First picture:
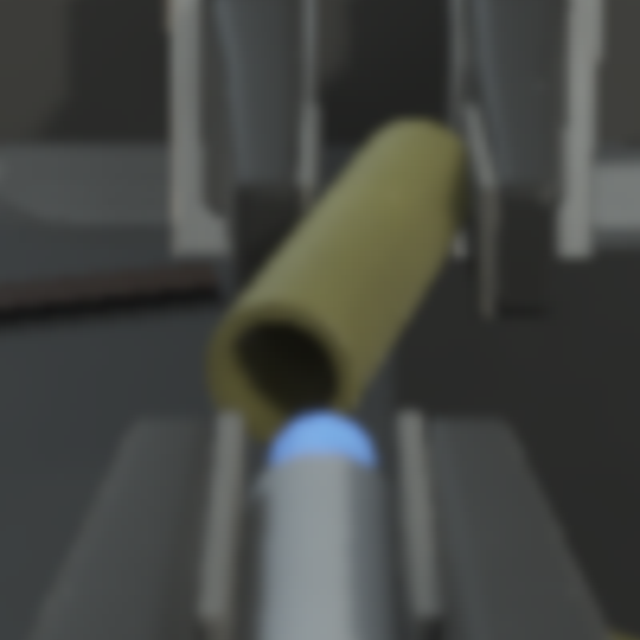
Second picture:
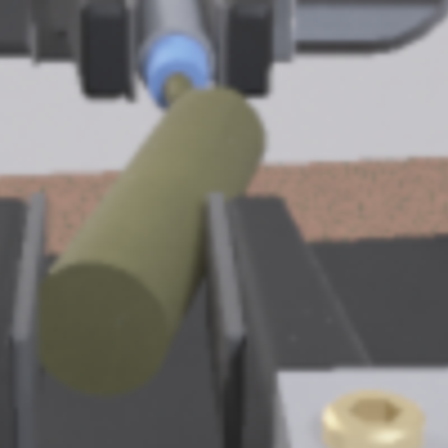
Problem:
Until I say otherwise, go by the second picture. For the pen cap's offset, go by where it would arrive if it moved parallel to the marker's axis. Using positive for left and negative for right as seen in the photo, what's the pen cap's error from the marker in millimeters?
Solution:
-3.5 mm
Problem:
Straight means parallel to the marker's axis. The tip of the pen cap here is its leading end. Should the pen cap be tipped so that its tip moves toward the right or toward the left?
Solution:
Its tip should move toward the left.
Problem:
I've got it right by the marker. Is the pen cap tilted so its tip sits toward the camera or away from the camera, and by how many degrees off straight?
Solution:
Tip away from the camera, 3°
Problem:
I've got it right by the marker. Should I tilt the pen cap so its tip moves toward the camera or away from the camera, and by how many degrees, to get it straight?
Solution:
Tip toward the camera, 3°
